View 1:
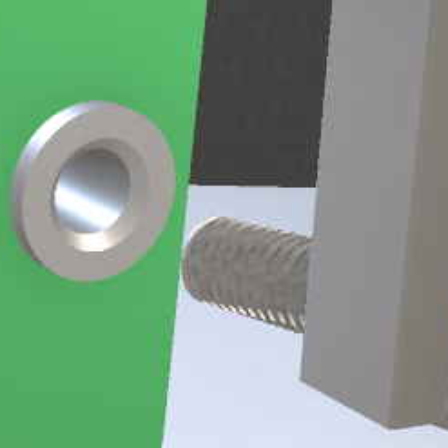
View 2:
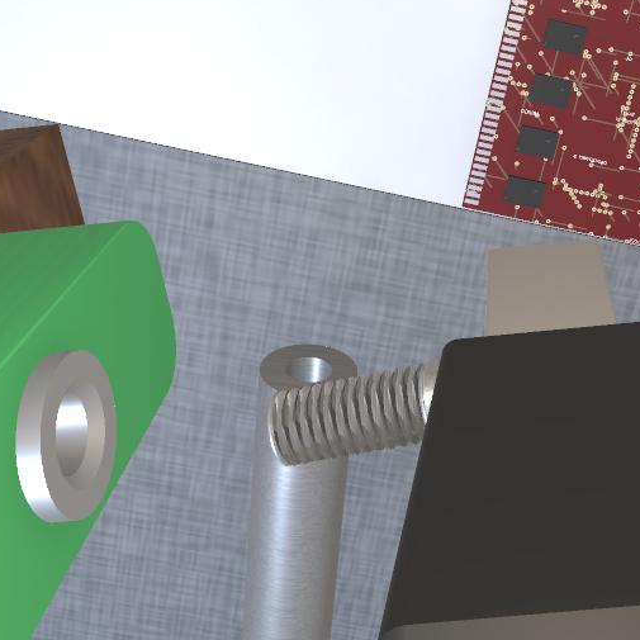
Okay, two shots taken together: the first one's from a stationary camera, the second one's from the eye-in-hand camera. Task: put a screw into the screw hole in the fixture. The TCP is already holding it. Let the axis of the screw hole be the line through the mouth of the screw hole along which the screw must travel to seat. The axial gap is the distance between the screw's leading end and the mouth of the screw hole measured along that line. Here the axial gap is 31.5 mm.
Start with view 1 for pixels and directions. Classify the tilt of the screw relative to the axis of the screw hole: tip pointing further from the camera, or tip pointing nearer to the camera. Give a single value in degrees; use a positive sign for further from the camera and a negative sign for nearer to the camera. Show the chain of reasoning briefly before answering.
Tip at [212, 258]
10 mm back along its center line: [266, 274]
If it were straight, that would be at [257, 281]
The difference has a component of 5.9 px further from the camera
At about 6.02 px/mm, that's 5.9 / 6.02 = 1.0 mm
Its rear end leans asin(1.0 / 10) = 6° that way, so its tip points nearer to the camera
Final answer: -6
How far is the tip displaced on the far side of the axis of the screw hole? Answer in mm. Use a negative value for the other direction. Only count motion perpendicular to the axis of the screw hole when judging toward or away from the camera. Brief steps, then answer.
View 1: tip at [212, 258], screw hole at [100, 195]
View 2: tip at [282, 428], screw hole at [81, 433]
Let g be the gap along the axis, d the offset away from view 1's camera, and s the offset downward in view 1
s ≈ 1.0 mm
In view 1 it looks 16.7 mm out along the axis: 0.59 g + 0.81 d = 16.7
In view 2 it looks 29.0 mm out along the axis: 0.9 g - 0.05 d + 0.42 s = 29.0
Solving: g = 31.6 mm, d = -2.4 mm
Final answer: -2.4
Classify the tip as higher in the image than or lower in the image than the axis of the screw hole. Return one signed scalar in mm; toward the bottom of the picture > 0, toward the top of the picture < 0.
1.0
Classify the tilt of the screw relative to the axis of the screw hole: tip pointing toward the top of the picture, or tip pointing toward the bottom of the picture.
down
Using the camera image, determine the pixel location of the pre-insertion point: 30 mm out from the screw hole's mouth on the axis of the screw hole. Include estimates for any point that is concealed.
[220, 254]
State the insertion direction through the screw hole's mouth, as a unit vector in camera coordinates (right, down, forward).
[-0.49, -0.32, 0.81]
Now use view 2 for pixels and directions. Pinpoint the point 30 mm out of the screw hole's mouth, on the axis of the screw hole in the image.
[270, 415]
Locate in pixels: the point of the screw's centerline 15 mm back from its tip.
[373, 412]
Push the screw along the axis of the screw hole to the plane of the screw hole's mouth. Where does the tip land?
[85, 446]
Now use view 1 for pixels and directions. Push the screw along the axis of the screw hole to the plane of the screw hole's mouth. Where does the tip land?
[86, 195]
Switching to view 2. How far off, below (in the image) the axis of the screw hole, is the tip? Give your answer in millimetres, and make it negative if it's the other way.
2.1
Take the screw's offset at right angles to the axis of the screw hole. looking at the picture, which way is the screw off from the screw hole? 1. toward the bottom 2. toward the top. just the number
1
